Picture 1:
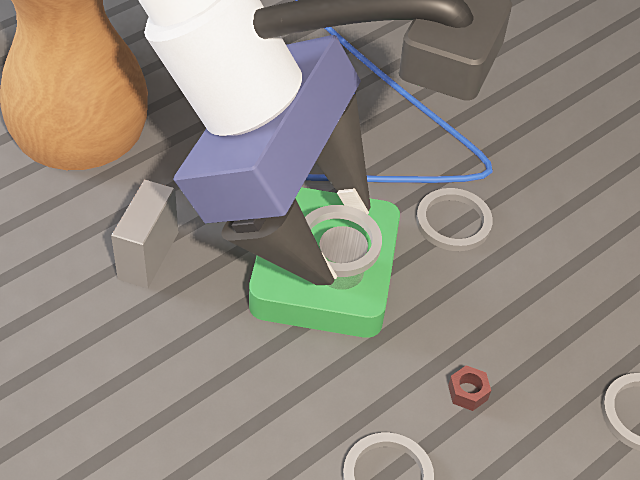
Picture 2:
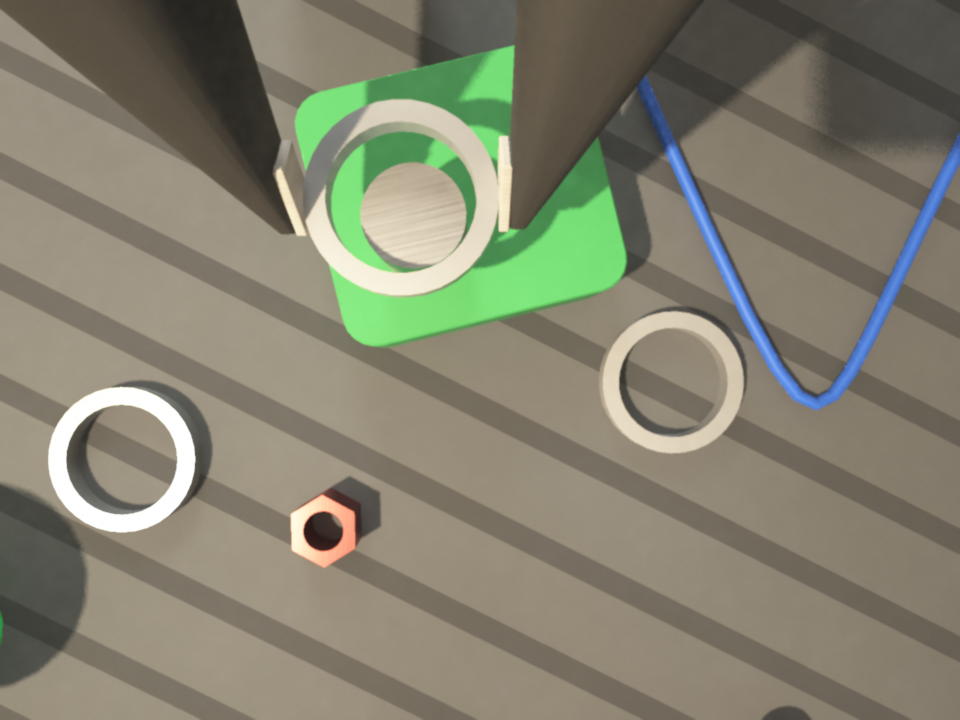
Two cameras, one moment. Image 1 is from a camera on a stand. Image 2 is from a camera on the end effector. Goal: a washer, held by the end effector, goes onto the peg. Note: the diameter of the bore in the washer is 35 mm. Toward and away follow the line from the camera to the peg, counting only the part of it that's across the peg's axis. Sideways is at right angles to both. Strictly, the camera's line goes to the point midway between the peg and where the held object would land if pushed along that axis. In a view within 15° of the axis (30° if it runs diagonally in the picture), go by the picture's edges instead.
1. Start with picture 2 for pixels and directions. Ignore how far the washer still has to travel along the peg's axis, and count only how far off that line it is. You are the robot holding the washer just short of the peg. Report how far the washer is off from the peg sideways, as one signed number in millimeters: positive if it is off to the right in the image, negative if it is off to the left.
-1.0 mm

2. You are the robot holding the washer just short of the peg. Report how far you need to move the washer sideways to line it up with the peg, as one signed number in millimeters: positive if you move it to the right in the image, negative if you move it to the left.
+1.0 mm

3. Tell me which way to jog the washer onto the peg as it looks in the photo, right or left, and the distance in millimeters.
Right, 1.0 millimeters

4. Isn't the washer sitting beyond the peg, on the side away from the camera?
Yes

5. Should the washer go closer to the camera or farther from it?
Closer

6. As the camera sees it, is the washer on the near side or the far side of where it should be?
the far side
